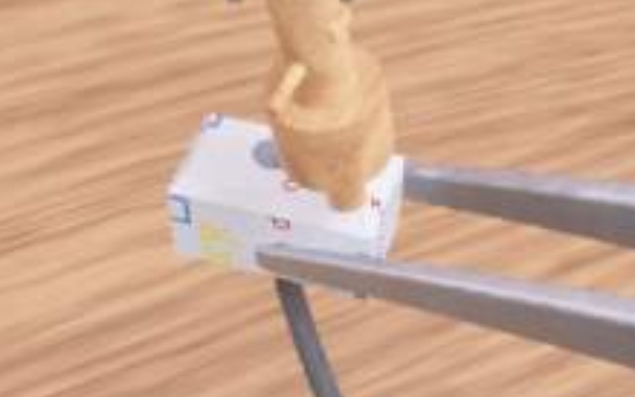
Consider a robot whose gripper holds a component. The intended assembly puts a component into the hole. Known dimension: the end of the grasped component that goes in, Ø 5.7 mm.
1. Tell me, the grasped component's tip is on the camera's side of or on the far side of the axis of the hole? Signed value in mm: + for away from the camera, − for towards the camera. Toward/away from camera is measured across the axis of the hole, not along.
-13

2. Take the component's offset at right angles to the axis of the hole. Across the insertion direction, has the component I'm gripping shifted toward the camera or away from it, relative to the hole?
It has shifted toward the camera.

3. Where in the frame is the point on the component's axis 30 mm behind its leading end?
[312, 40]

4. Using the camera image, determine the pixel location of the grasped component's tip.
[346, 197]

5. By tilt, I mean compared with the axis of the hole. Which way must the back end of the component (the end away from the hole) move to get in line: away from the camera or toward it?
Away from the camera

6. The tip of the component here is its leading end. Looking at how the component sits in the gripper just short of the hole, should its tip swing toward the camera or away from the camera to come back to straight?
Its tip should swing 3.7° toward the camera.

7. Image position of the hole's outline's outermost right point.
[297, 153]

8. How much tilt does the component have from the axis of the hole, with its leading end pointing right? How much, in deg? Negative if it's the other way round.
8.8

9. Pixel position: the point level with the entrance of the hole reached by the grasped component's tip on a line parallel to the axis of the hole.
[346, 222]

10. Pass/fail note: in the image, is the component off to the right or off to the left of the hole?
Off to the right

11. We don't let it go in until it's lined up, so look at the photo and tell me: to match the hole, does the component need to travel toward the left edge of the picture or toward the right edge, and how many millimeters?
Toward the left edge, 10 mm

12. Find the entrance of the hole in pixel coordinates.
[274, 153]

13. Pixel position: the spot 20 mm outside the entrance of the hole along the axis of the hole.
[271, 49]

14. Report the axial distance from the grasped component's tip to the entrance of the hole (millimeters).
5 mm

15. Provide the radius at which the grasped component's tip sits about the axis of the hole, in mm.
17 mm
